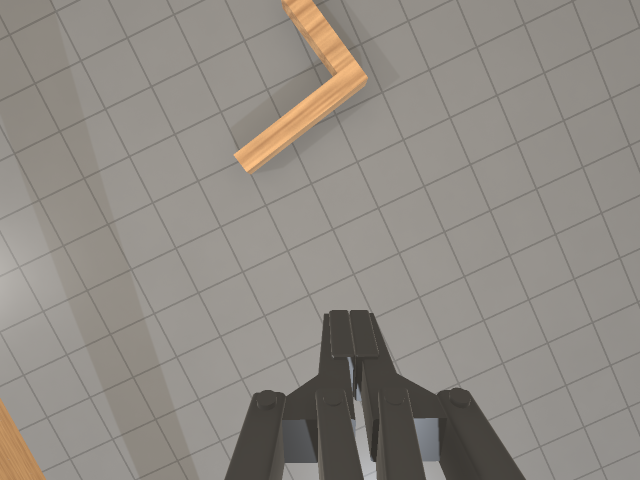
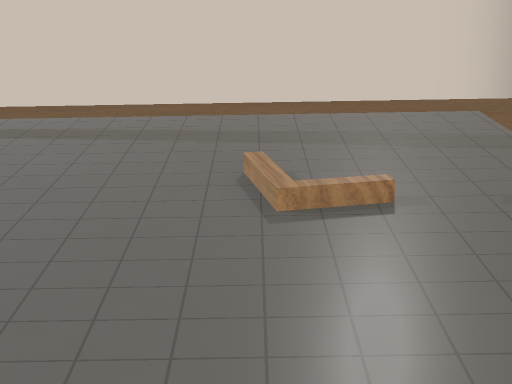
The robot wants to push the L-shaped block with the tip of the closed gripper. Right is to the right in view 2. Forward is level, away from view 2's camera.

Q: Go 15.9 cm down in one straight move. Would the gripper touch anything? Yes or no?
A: No
